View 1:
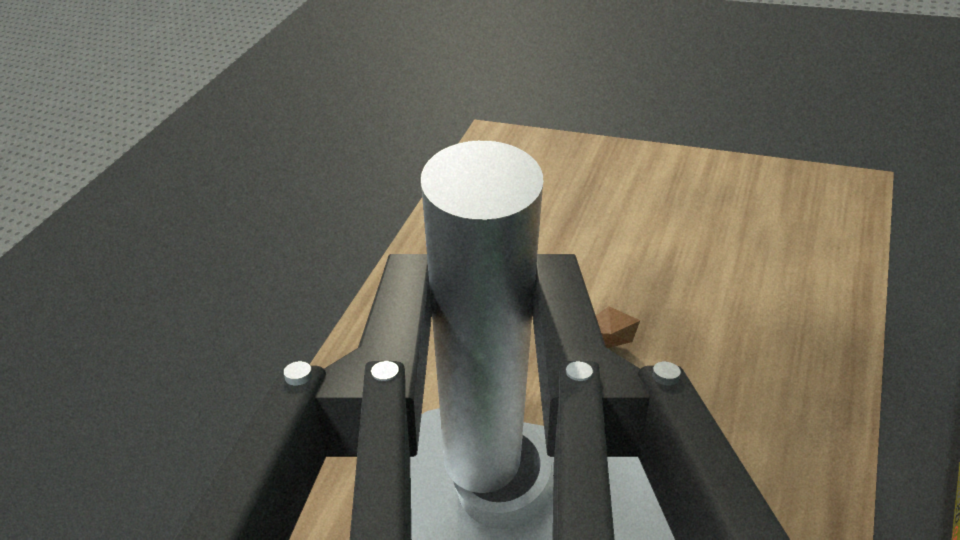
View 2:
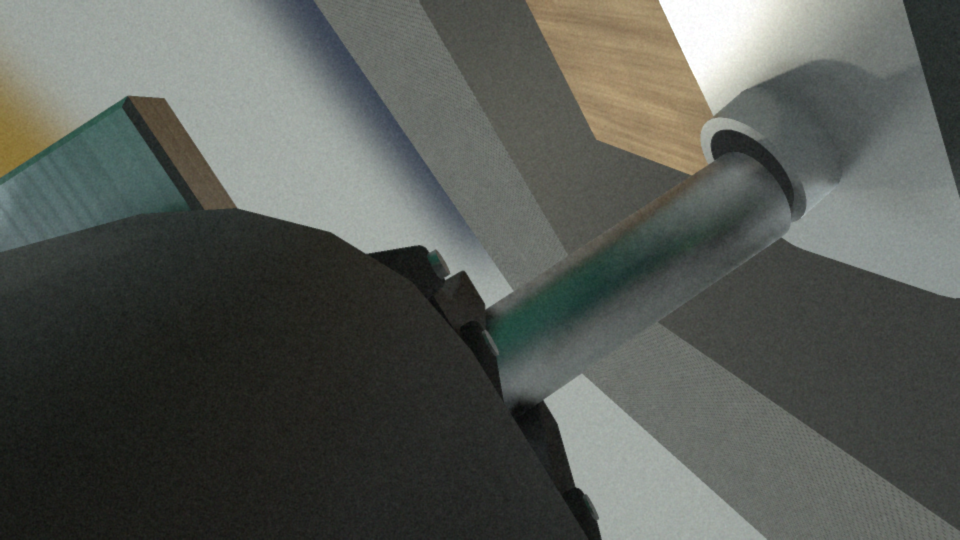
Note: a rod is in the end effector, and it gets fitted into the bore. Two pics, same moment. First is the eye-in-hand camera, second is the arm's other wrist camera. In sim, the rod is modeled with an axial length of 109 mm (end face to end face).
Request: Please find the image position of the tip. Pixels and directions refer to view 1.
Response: [482, 456]

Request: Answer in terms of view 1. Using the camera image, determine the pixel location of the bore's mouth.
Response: [500, 464]

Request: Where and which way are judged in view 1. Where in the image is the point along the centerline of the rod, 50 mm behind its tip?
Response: [482, 359]

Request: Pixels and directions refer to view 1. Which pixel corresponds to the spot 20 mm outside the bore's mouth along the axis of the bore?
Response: [492, 430]

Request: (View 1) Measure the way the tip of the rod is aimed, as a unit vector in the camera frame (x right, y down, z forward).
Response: [0.00, 0.68, 0.74]

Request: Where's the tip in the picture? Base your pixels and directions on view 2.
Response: [752, 195]

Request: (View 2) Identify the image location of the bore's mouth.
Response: [750, 171]

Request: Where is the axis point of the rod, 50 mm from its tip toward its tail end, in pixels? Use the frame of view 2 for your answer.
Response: [579, 310]

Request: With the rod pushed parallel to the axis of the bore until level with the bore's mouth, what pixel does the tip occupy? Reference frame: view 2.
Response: [757, 190]

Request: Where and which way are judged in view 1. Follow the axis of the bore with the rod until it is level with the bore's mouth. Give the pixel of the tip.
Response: [482, 459]

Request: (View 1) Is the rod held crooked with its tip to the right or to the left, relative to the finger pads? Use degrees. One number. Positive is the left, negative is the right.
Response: 0

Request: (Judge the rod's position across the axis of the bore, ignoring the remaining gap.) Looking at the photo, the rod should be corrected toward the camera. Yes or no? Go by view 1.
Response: Yes

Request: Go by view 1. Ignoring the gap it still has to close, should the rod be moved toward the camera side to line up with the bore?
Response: Yes

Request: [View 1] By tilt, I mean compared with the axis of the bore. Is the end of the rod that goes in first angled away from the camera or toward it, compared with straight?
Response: away

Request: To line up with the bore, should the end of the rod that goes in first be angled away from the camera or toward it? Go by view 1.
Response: toward

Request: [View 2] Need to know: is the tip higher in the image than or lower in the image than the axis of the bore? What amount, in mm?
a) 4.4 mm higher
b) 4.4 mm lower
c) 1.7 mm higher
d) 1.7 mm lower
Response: b

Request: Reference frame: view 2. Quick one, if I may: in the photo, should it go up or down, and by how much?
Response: Up, 4.4 mm

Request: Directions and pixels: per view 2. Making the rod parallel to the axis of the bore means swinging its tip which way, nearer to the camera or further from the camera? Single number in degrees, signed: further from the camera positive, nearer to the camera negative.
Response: -3

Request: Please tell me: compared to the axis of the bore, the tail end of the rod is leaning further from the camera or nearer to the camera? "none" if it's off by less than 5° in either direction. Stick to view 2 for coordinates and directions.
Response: none
